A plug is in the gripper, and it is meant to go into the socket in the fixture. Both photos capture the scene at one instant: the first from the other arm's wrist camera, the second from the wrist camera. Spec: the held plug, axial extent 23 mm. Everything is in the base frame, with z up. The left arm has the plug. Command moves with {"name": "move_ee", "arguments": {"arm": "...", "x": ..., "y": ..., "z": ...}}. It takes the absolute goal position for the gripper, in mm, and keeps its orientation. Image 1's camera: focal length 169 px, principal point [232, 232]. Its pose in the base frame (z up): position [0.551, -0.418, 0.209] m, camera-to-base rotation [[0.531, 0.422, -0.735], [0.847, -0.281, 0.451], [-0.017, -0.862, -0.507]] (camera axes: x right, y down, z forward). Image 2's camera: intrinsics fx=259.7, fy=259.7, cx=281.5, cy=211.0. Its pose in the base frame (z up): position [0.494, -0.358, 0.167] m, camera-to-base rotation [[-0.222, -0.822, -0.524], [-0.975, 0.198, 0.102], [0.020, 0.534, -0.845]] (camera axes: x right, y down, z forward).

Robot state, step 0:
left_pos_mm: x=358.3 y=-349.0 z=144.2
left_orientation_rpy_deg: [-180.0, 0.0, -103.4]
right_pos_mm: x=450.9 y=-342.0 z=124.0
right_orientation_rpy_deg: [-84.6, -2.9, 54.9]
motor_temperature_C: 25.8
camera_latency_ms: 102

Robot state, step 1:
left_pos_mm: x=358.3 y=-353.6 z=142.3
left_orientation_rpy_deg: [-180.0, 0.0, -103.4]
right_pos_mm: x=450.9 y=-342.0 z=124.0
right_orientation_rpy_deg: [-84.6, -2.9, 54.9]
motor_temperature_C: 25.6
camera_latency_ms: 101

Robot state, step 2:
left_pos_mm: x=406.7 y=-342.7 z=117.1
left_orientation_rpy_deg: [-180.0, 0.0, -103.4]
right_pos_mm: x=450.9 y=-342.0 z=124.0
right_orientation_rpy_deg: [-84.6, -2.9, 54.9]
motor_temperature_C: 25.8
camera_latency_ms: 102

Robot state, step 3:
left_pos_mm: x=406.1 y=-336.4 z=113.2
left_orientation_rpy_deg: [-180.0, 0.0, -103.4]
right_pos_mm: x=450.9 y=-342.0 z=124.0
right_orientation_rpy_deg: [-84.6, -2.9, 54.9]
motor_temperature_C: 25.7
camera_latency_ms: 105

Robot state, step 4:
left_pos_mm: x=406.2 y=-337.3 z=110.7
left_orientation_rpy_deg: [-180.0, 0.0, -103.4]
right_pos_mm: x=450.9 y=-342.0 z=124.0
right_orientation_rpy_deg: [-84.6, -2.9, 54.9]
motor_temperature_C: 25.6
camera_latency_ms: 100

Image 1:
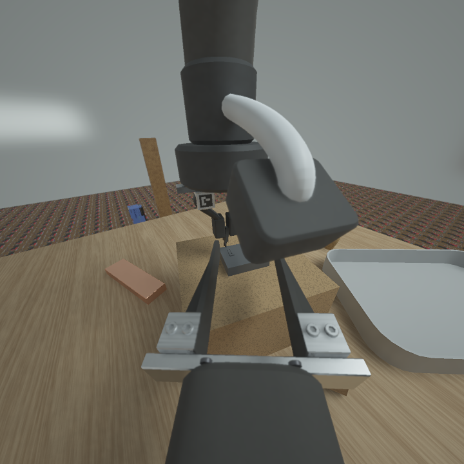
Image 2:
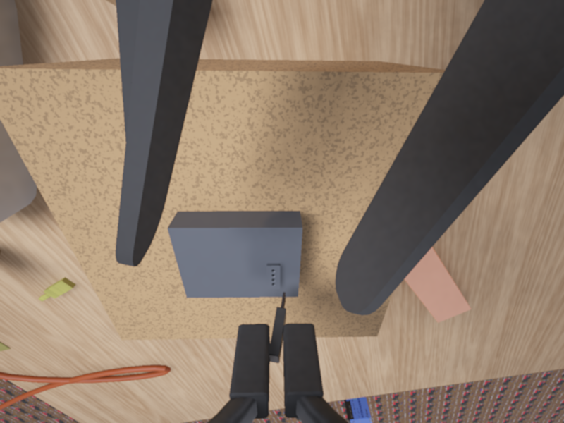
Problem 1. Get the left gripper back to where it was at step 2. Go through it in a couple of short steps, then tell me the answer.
Now at x=406.2 y=-337.3 z=110.7
Move by x=0.5 y=-5.4 z=6.4
x: 406.2 + 0.5 = 406.7
y: -337.3 - 5.4 = -342.7
z: 110.7 + 6.4 = 117.1
Answer: {"name": "move_ee", "arguments": {"arm": "left", "x": 406.7, "y": -342.7, "z": 117.1}}
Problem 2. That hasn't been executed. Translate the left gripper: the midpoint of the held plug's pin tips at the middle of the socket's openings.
{"name": "move_ee", "arguments": {"arm": "left", "x": 413.6, "y": -334.6, "z": 106.9}}
